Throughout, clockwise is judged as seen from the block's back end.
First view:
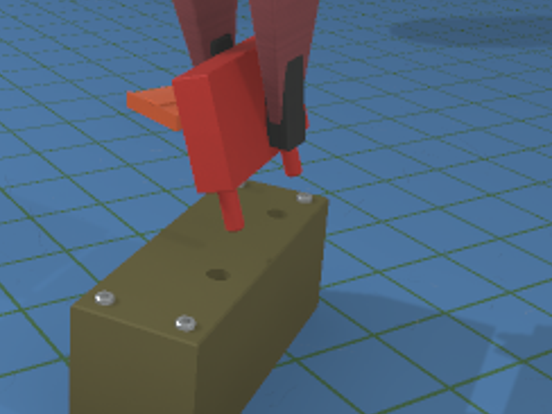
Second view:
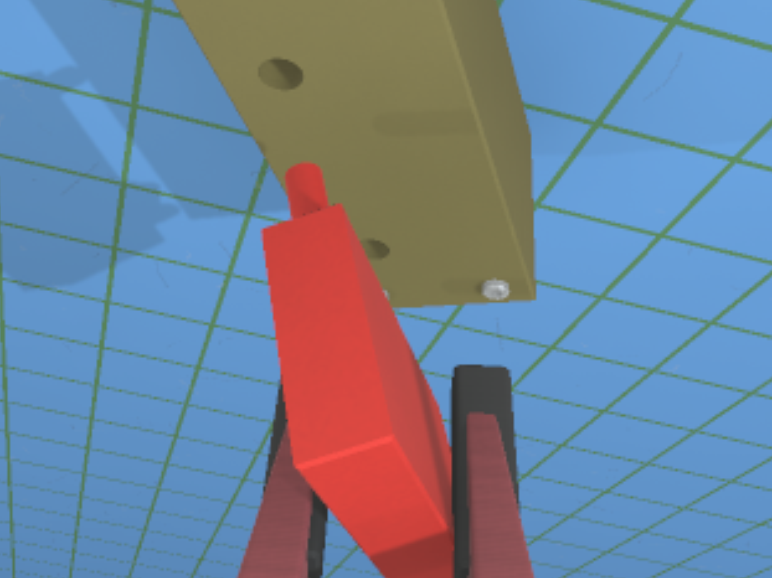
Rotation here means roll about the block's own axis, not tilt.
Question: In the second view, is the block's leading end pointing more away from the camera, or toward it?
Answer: away

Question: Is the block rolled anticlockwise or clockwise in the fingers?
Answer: anticlockwise
